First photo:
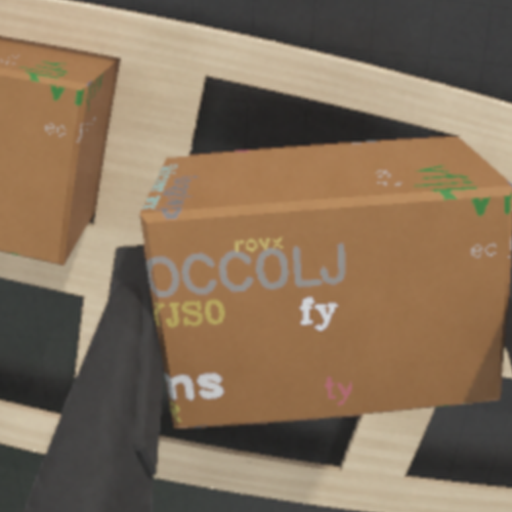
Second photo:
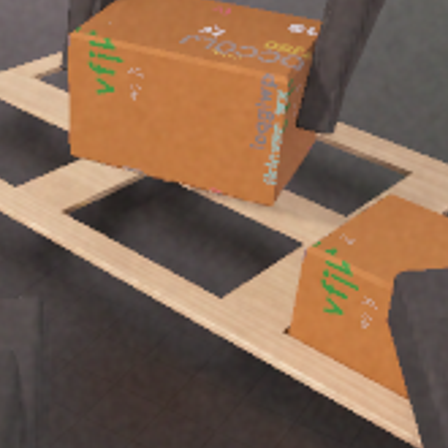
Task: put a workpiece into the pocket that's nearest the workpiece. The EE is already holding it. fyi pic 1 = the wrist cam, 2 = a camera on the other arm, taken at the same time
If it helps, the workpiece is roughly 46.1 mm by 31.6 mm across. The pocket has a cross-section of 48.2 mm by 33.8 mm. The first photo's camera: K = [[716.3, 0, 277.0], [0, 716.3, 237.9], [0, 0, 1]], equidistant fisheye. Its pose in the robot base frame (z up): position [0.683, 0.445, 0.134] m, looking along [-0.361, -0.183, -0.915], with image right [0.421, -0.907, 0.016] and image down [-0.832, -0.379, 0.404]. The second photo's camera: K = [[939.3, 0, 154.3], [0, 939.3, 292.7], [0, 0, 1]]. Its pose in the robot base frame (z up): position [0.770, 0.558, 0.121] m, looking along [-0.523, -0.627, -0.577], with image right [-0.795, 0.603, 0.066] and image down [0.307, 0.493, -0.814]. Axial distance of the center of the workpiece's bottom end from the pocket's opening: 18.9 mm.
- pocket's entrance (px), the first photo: (313, 190)
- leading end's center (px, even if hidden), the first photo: (319, 238)
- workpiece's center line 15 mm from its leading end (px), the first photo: (327, 276)
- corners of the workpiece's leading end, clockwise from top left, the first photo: (173, 161), (451, 141), (449, 308), (195, 329)
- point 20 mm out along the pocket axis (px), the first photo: (321, 233)
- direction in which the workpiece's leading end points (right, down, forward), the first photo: [-0.02, -0.36, 0.93]
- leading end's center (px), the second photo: (195, 150)
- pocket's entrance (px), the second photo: (184, 225)
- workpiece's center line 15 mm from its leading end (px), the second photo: (199, 87)
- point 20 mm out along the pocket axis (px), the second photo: (192, 148)
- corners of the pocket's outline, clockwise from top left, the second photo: (59, 211), (154, 166), (310, 240), (221, 299)
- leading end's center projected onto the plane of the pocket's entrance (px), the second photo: (188, 223)
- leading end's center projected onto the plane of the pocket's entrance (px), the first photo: (312, 197)
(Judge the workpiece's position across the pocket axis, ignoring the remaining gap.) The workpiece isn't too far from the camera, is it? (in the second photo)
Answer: Yes, it is.
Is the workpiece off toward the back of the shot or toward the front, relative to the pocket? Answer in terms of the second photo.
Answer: Toward the back
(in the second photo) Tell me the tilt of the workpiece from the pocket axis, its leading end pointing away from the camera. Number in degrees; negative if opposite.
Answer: 2
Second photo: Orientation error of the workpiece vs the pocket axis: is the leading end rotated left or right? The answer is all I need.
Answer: right
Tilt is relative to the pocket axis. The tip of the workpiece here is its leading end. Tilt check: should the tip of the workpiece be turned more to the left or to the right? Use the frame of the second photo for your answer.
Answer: left
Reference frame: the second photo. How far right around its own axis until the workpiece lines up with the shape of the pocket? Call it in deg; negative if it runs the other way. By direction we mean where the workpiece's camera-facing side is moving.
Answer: -18
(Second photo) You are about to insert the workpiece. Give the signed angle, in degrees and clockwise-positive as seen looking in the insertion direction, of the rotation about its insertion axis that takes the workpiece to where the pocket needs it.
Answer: +18°
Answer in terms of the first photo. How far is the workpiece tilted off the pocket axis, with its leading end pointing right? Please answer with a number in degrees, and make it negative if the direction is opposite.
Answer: -1
